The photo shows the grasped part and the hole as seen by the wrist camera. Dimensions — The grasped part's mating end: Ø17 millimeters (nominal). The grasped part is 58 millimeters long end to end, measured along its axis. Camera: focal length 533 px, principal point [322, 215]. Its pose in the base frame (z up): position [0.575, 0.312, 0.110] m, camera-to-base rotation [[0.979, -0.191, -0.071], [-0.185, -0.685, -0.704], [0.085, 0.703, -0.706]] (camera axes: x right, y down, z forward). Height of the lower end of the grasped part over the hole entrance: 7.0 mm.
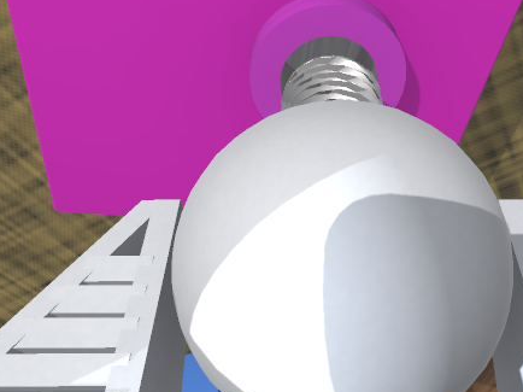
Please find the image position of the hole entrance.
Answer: [328, 82]
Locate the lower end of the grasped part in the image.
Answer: [331, 99]
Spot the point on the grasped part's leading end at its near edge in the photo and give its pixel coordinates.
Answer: [323, 57]
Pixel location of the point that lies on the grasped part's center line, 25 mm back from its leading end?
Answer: [336, 191]
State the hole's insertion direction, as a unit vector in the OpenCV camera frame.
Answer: [-0.09, -0.70, 0.71]
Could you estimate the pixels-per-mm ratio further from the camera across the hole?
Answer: 4.9
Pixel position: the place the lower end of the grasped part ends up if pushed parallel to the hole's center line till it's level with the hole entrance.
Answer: [327, 78]
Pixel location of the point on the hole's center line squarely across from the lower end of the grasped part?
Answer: [332, 103]
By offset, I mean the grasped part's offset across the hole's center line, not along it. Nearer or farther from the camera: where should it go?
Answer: farther
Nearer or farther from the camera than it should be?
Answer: nearer
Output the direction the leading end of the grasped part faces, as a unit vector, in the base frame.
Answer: [0.06, -0.07, -1.00]
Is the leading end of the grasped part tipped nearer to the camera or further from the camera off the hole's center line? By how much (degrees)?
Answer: 4° further
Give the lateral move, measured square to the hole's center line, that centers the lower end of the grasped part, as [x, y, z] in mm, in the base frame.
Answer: [0.1, -0.9, 0.0]
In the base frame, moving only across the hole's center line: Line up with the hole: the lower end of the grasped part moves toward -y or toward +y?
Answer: -y
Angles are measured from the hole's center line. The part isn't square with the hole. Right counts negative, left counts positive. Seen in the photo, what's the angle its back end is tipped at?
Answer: 3°
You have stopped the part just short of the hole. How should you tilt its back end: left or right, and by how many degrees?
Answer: Right, 3°
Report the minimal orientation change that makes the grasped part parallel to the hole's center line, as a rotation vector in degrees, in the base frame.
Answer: [4, 3, 0]
